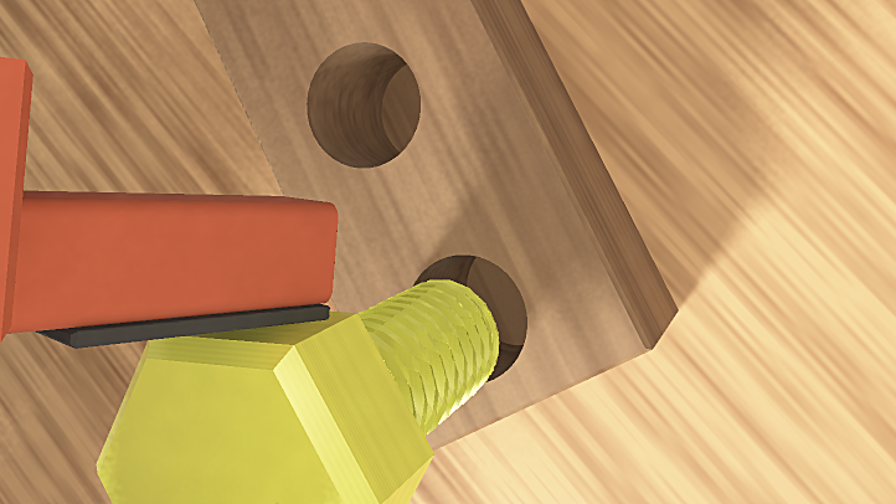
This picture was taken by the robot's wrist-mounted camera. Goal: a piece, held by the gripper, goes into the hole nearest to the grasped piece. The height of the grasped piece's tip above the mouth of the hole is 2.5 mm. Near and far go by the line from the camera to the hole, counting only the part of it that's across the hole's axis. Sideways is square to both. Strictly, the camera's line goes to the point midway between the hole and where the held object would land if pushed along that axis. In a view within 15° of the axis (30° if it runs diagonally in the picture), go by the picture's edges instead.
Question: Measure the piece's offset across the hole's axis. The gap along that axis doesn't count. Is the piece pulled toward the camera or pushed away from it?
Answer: pushed
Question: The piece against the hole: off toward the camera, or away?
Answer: away
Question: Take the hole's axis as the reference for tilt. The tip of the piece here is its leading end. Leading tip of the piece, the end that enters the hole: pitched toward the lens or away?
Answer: Toward the lens
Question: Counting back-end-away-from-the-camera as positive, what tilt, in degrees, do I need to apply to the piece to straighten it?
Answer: -5 degrees
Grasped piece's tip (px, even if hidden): (445, 337)
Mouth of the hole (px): (465, 319)
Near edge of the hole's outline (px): (518, 289)
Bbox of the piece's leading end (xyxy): [396, 282, 497, 391]
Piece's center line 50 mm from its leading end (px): (244, 473)
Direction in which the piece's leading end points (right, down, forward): [0.32, -0.09, 0.94]
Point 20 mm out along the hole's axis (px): (414, 347)
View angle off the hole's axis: 24°
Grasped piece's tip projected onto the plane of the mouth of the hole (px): (451, 333)
